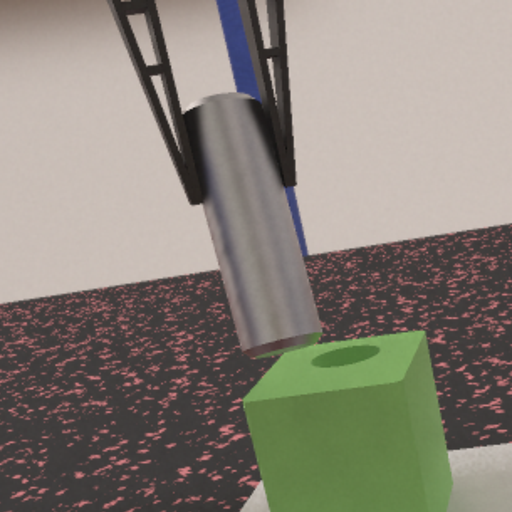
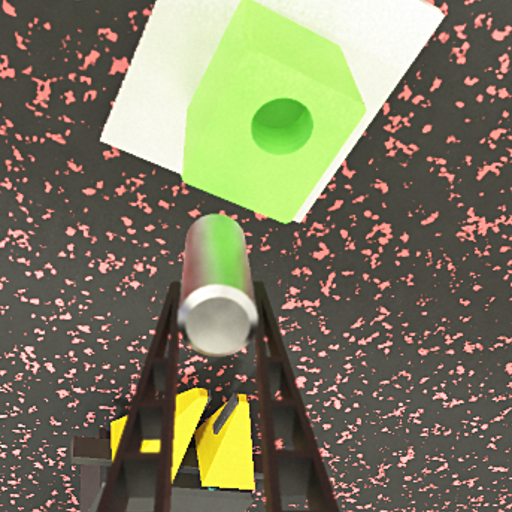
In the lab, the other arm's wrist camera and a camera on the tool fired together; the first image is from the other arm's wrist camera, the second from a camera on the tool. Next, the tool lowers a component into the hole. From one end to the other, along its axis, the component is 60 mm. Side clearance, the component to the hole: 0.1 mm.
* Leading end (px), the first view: (285, 350)
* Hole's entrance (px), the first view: (345, 356)
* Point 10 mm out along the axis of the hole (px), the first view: (338, 321)
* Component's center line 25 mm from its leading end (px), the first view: (257, 248)
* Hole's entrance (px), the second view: (281, 127)
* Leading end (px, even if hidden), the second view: (215, 240)
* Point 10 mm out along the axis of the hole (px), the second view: (284, 143)
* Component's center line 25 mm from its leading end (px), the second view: (216, 269)
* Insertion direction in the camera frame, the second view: [-0.02, -0.64, 0.77]
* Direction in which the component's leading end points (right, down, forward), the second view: [-0.03, -0.37, 0.93]
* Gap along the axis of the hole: 14 mm
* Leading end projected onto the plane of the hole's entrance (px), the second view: (215, 216)
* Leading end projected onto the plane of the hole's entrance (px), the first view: (297, 404)

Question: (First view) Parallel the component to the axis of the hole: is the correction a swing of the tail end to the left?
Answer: No

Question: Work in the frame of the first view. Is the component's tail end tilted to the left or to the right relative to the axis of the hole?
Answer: Left

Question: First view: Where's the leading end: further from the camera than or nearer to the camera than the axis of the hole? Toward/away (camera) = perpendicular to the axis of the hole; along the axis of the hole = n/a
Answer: Nearer

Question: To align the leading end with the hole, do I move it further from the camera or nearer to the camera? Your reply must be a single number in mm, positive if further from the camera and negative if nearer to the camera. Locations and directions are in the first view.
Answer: 37

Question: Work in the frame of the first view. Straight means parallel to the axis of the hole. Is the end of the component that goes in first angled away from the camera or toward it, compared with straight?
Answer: toward

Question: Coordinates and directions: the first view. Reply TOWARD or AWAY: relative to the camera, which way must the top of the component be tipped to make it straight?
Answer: TOWARD

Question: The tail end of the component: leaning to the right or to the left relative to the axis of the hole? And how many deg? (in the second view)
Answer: 2.2 deg right

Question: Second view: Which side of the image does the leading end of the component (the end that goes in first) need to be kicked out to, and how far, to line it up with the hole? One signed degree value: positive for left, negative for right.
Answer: -2.2°
